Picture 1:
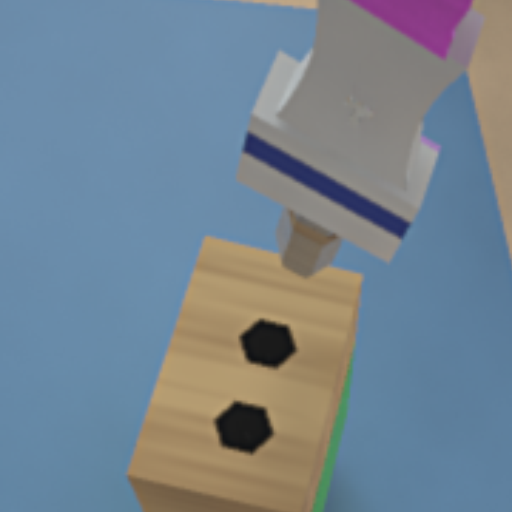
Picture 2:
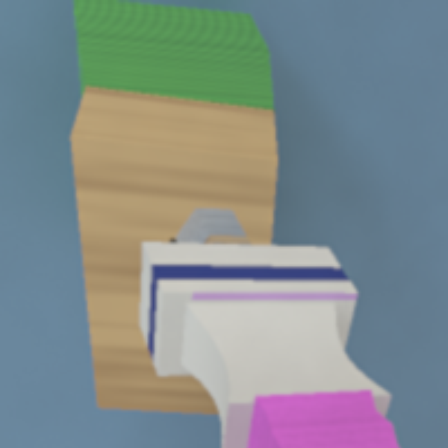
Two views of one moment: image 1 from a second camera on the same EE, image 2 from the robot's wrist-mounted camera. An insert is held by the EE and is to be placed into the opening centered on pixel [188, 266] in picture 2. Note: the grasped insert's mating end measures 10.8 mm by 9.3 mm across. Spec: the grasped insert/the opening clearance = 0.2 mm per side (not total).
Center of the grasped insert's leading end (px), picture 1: [300, 256]
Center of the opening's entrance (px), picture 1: [268, 343]
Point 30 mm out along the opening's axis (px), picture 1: [260, 213]
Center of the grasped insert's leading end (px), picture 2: [208, 232]
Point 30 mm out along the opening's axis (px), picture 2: [181, 375]
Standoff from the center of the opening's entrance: 10 mm
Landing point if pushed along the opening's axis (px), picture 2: [209, 201]
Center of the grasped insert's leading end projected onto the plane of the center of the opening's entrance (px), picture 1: [300, 295]

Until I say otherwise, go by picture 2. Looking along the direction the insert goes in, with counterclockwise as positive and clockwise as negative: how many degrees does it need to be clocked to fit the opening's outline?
4°

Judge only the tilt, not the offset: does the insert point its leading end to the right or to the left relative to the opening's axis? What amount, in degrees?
Left, 15 degrees

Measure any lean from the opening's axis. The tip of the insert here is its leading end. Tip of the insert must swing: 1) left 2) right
2

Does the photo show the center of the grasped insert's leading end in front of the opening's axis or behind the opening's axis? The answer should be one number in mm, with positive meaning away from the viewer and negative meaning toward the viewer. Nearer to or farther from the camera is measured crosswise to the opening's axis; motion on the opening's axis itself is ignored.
-12

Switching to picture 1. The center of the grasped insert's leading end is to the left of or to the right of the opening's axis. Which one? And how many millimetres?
Right, 6 mm

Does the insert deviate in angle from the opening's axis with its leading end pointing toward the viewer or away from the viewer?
Away
